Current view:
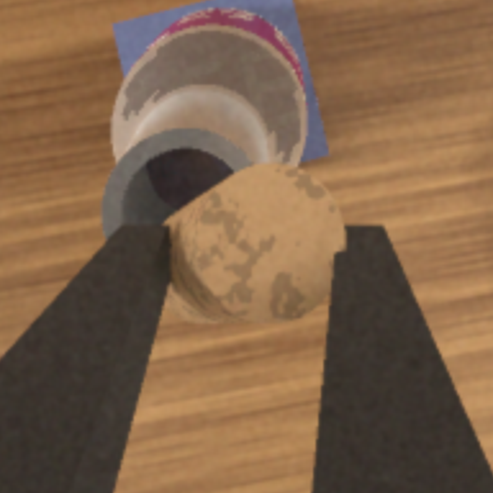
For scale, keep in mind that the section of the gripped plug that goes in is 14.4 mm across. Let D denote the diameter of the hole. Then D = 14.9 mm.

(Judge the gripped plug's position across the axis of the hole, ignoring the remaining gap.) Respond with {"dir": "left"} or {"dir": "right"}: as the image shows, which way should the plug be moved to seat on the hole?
{"dir": "left"}
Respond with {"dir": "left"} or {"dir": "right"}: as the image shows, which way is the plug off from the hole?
{"dir": "right"}
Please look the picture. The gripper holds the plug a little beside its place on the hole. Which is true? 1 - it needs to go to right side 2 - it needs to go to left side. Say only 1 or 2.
2
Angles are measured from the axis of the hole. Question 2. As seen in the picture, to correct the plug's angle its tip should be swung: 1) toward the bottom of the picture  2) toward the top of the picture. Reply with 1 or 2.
2
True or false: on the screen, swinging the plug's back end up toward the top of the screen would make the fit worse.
True
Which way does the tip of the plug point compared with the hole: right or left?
Left
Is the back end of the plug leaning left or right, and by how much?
Right, 16°
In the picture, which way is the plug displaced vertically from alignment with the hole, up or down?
Down
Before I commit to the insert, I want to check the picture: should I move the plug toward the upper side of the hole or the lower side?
Move it toward the upper side in the picture.
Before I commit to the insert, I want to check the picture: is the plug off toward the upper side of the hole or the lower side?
It's off toward the lower side in the picture.
